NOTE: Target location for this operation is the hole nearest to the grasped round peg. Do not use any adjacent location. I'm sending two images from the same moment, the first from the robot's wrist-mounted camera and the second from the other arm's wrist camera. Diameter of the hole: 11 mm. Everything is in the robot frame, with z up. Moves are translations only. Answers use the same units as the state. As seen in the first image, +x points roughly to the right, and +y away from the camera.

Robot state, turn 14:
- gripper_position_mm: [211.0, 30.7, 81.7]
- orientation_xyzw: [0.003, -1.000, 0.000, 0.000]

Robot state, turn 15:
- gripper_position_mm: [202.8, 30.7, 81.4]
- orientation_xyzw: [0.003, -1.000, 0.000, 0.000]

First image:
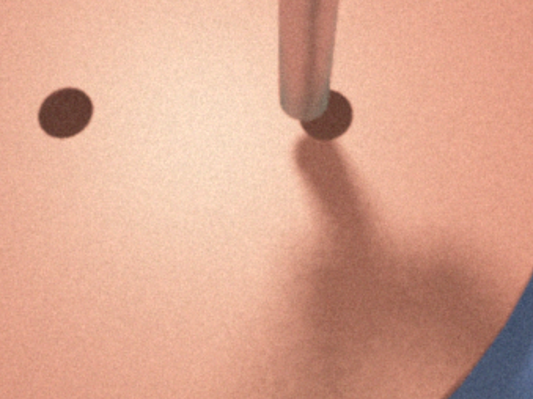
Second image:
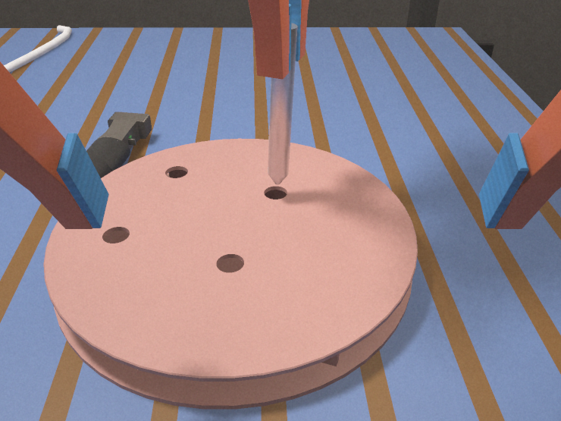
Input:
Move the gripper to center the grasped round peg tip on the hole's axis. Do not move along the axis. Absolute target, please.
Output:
[207.1, 33.2, 81.4]
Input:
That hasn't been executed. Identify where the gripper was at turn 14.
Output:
[211.0, 30.7, 81.7]
